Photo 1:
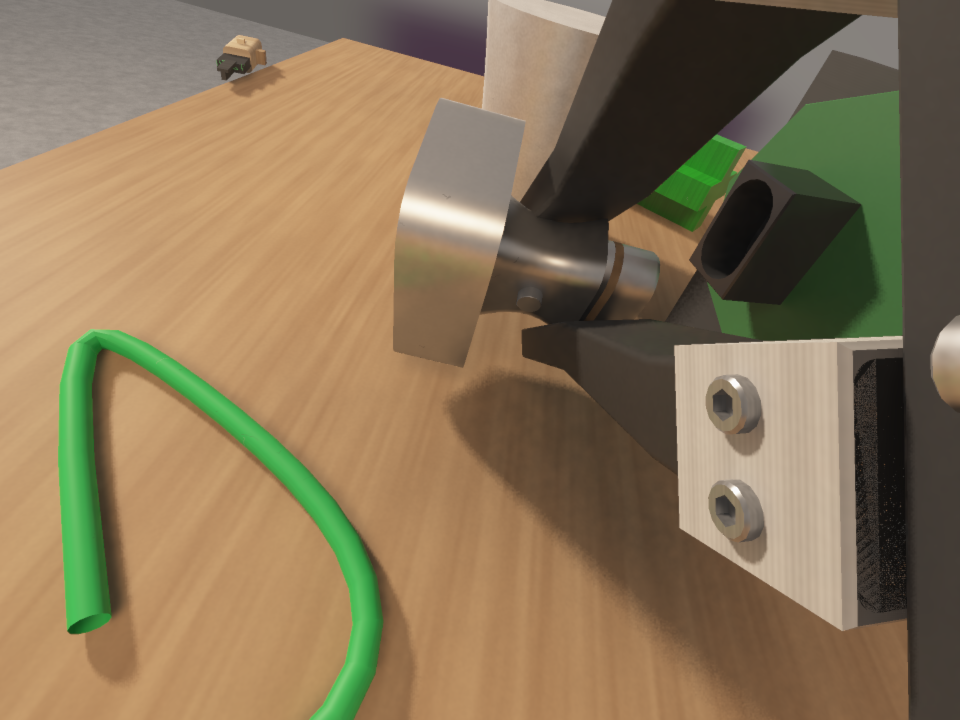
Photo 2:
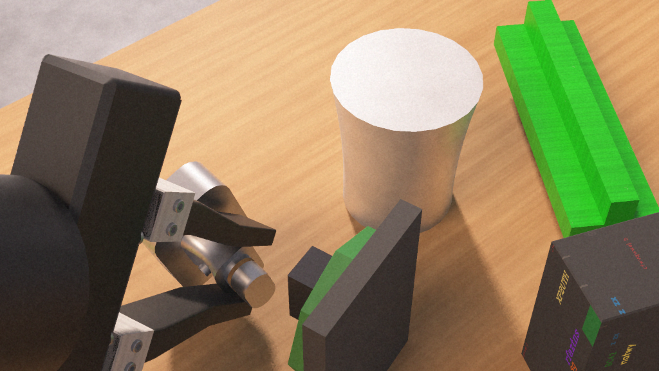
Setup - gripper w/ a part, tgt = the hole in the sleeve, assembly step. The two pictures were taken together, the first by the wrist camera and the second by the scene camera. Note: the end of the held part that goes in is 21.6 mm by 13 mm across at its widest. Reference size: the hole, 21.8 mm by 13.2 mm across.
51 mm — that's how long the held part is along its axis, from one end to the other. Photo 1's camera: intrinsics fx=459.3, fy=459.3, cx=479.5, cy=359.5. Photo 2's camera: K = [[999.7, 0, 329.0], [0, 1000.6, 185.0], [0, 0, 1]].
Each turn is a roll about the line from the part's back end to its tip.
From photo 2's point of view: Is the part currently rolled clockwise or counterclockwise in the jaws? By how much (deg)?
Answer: Clockwise, 30.7°
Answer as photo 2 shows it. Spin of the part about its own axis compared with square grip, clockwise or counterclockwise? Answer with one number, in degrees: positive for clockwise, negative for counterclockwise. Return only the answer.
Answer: 30.7
